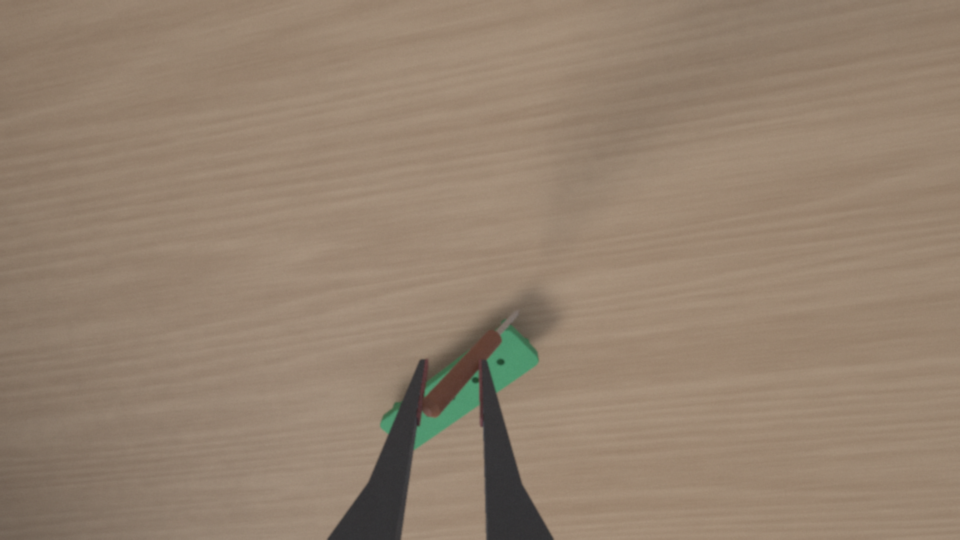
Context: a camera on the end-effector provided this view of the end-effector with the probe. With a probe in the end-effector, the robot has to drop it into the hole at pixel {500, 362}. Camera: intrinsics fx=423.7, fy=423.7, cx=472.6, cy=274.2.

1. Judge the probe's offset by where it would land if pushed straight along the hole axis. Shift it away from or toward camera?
Away
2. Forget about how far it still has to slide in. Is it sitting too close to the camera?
Yes
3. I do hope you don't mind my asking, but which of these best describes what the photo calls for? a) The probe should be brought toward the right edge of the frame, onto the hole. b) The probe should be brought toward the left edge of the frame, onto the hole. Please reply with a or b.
b
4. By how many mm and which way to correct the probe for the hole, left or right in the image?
9.1 mm left
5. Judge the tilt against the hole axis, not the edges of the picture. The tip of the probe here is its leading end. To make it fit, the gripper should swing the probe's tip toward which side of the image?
Left
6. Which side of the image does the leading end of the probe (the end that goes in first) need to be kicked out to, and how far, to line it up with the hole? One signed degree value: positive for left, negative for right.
25°
